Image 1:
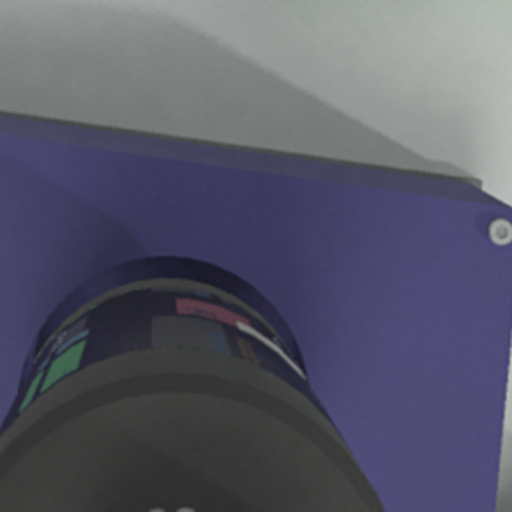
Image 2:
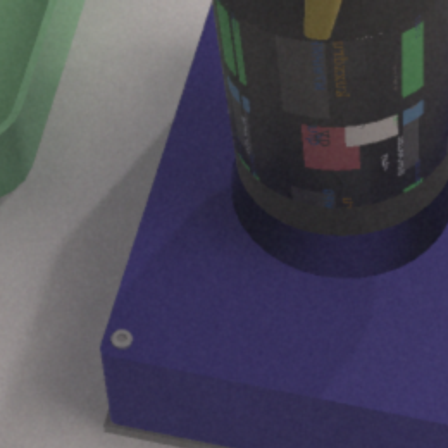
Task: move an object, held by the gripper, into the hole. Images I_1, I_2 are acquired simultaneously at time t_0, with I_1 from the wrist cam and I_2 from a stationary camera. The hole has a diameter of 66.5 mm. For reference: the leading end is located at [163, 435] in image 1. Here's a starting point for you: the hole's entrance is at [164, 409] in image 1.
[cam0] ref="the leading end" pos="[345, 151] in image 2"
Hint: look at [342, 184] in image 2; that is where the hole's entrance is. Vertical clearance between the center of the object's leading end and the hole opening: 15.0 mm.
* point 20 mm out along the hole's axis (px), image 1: [163, 444]
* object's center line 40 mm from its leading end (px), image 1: [166, 499]
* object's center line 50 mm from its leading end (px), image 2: [338, 23]
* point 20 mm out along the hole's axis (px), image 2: [346, 140]
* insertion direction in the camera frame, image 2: [-0.03, 0.45, 0.89]
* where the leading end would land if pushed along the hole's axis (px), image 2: [343, 184]
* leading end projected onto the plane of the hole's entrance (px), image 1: [164, 409]
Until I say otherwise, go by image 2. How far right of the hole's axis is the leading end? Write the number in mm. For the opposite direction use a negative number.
0
